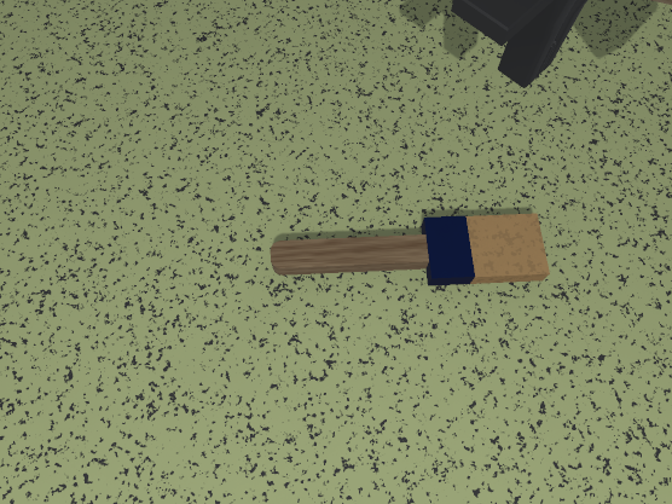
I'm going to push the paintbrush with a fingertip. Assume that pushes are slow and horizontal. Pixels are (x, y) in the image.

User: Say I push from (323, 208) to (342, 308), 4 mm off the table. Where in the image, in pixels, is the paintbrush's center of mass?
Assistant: (428, 251)

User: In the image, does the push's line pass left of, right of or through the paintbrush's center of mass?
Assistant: Left of it

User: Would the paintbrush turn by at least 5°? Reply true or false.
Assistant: true
